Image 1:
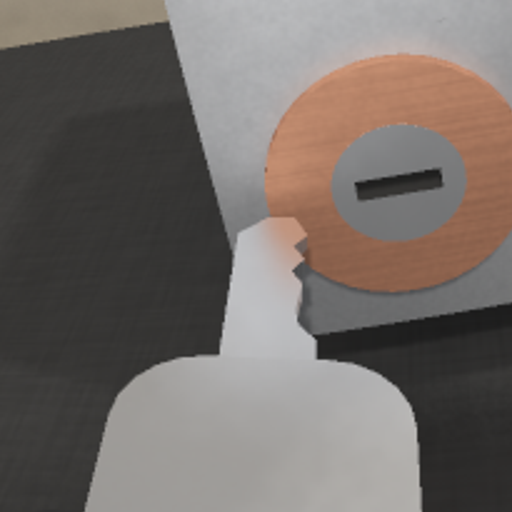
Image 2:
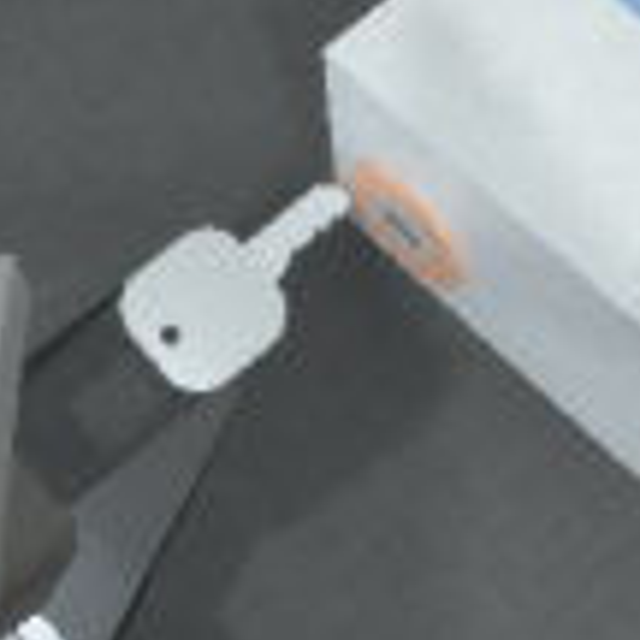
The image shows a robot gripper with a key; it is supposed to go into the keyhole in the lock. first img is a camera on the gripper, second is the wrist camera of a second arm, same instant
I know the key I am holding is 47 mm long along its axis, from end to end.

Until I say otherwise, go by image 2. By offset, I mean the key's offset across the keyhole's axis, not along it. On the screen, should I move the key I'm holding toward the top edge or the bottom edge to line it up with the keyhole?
bottom
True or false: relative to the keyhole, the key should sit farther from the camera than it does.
False
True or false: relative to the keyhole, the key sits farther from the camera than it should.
True
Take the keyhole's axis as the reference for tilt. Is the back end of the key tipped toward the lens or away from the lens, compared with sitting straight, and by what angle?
Away from the lens, 6°
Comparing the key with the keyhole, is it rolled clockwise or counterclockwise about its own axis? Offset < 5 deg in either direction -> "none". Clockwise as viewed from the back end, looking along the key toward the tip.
Clockwise
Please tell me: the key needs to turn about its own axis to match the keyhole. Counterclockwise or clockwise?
Counterclockwise
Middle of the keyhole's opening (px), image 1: (399, 184)
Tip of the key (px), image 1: (282, 224)
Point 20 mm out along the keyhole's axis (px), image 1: (418, 296)
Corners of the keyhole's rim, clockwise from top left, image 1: (354, 182), (440, 167), (443, 187), (358, 201)
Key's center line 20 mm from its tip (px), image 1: (268, 358)
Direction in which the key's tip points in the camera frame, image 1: [0.04, -0.51, 0.86]
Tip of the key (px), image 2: (345, 194)
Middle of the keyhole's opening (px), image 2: (402, 229)
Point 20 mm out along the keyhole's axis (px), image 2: (323, 298)
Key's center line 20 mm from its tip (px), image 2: (263, 261)
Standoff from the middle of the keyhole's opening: 2.1 mm
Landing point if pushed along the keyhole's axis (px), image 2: (353, 187)
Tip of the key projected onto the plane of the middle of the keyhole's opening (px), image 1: (282, 213)
